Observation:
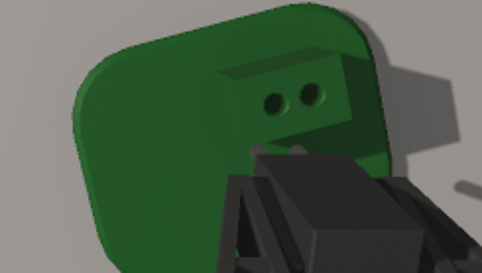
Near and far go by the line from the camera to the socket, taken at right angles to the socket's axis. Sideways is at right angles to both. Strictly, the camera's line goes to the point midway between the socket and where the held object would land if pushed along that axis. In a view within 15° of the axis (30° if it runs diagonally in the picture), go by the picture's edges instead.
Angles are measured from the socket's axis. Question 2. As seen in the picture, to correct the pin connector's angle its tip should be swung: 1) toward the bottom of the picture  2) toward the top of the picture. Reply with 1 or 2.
1
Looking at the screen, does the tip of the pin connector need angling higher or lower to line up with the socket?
Lower
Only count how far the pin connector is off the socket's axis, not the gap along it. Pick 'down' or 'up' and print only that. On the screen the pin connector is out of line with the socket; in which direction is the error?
down
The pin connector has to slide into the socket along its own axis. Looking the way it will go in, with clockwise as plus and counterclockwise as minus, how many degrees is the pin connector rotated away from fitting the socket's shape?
+15°
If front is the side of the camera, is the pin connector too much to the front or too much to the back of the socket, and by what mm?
Too much to the front, 2 mm.
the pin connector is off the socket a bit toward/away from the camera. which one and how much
toward, 2 mm
